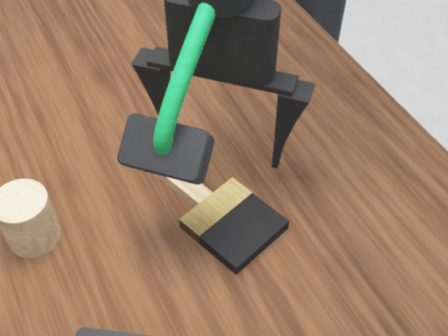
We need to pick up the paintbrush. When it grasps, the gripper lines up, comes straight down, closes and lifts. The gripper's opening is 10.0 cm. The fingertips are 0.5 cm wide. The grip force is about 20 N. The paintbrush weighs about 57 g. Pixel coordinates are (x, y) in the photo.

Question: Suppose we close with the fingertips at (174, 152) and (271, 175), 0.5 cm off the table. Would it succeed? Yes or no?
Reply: No
